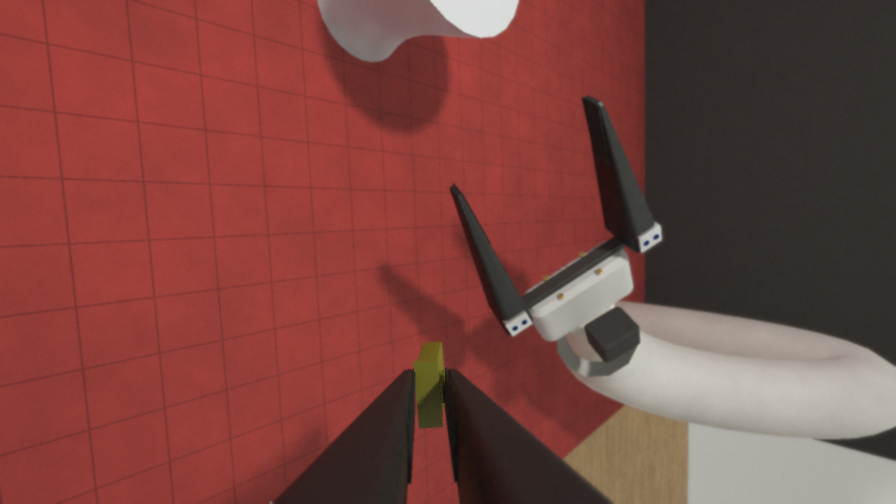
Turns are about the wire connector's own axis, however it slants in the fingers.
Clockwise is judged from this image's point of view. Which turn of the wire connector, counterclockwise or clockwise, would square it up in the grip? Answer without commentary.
clockwise
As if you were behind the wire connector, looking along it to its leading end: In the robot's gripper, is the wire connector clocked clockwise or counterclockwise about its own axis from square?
counterclockwise
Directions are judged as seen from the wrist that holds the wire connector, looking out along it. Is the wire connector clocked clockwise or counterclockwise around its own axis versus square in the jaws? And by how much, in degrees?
5° counterclockwise
